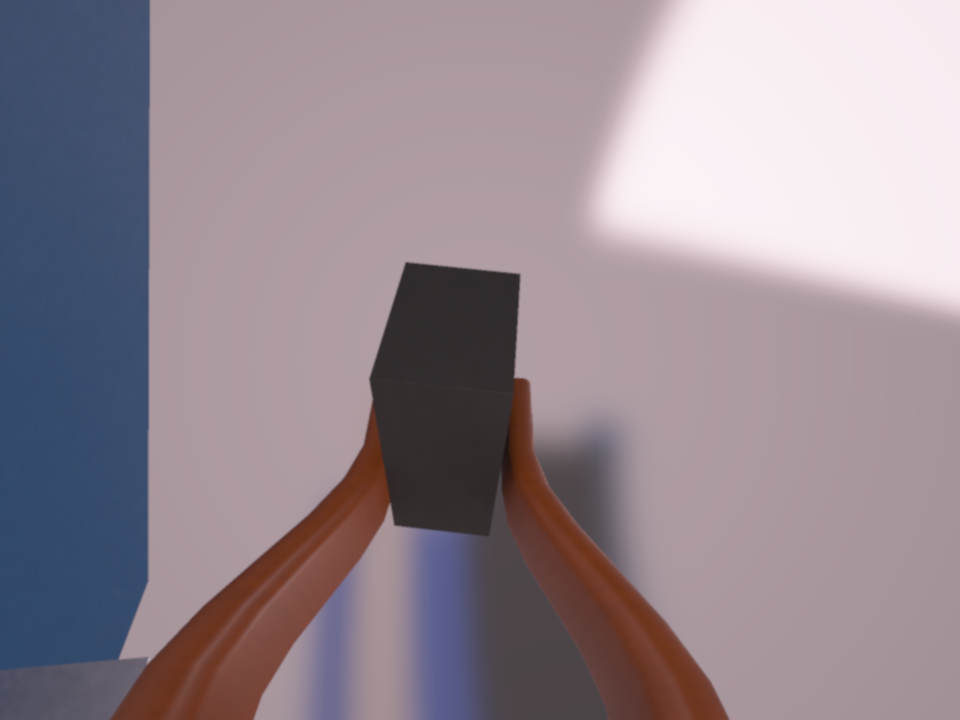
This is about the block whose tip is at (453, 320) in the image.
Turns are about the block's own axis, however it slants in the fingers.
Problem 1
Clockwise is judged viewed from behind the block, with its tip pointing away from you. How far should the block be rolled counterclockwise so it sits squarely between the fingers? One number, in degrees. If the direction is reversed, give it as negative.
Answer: -4
